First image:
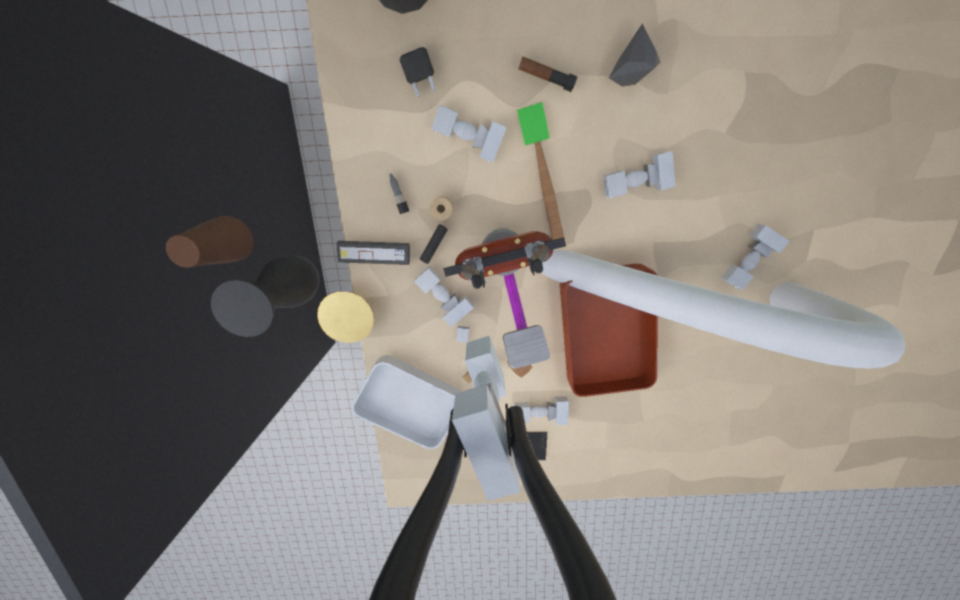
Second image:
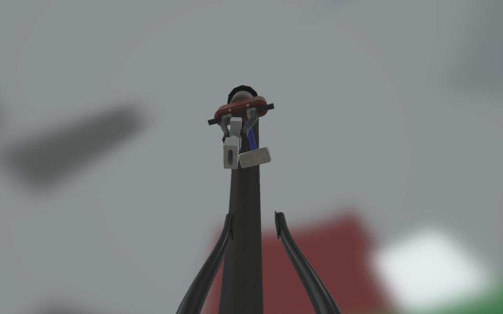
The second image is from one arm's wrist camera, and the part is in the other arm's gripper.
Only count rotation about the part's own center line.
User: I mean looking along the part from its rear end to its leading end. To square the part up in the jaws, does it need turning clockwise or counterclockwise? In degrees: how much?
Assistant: Clockwise, 18 degrees

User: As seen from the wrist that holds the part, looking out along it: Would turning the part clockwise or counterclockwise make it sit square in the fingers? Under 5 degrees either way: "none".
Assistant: Clockwise

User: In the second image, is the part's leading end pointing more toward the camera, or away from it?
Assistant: Toward

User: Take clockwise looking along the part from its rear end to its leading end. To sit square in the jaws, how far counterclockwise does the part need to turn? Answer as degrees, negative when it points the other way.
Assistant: -18

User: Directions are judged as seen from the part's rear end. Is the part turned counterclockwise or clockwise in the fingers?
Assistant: Counterclockwise
